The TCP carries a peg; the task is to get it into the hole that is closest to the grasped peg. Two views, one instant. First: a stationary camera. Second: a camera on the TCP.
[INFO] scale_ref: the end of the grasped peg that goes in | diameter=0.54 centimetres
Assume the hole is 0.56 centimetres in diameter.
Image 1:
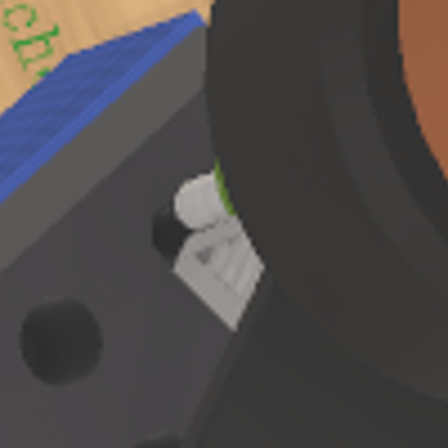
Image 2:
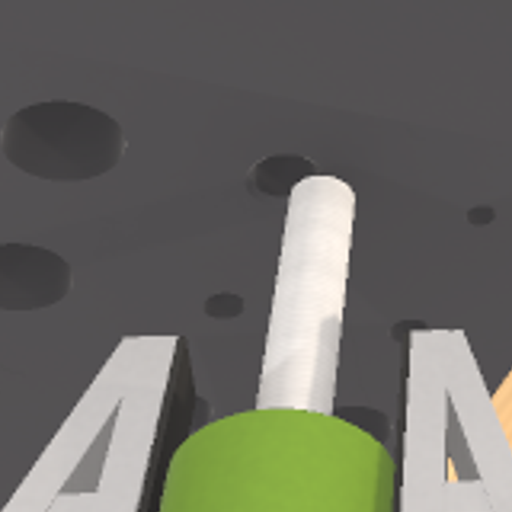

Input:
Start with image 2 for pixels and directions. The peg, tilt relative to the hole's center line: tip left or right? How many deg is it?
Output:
Right, 6 degrees
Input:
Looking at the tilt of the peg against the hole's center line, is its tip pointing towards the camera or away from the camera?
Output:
Away
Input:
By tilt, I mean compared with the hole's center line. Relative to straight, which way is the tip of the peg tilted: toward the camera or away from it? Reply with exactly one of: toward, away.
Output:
away
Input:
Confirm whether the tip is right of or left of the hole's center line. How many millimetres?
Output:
Right, 3.1 mm
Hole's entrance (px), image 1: (177, 233)
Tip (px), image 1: (199, 204)
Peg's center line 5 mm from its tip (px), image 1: (213, 199)
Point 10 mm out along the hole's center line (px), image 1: (222, 221)
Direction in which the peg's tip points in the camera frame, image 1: [-0.35, 0.22, 0.91]
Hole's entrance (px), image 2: (285, 181)
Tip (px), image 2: (322, 199)
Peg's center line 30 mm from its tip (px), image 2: (282, 494)
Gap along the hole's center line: 2.5 mm
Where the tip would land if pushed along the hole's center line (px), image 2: (321, 177)
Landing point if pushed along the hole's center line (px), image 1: (188, 208)
